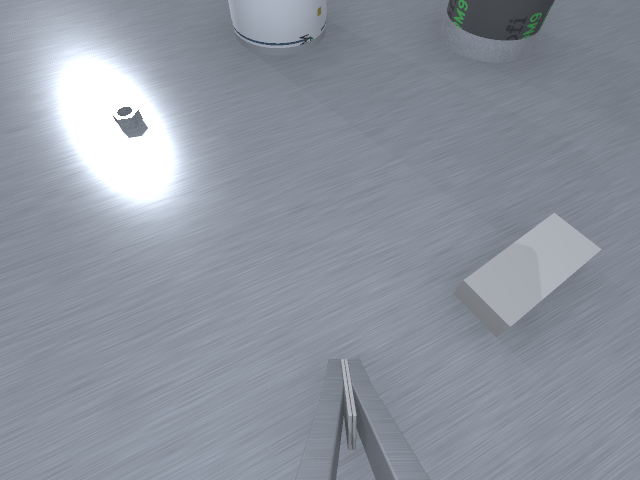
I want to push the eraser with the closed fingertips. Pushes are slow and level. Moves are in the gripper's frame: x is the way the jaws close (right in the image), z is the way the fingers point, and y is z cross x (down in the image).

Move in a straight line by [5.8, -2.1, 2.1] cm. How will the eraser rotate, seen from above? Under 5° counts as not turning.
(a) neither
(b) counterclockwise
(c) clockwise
a

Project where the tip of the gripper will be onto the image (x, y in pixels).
[483, 296]
